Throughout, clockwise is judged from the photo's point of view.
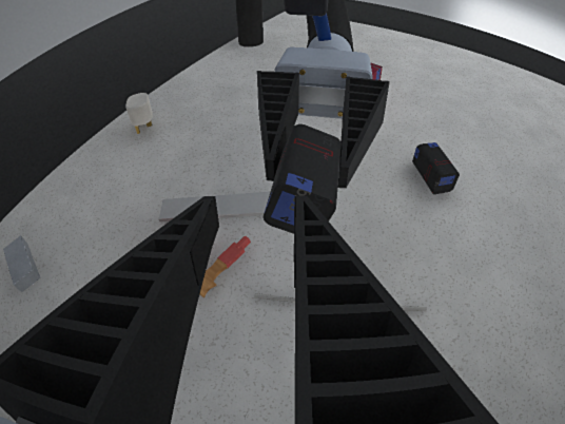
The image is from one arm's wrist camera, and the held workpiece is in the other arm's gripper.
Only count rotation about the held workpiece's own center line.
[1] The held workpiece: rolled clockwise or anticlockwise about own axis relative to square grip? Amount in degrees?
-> clockwise, 18.8 degrees
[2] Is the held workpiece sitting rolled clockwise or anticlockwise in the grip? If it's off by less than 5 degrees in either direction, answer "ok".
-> clockwise
